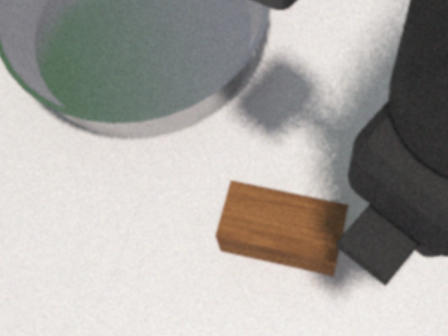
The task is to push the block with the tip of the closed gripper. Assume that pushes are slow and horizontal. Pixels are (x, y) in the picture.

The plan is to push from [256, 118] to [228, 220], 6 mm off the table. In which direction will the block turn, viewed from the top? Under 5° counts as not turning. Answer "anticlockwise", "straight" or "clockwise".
anticlockwise
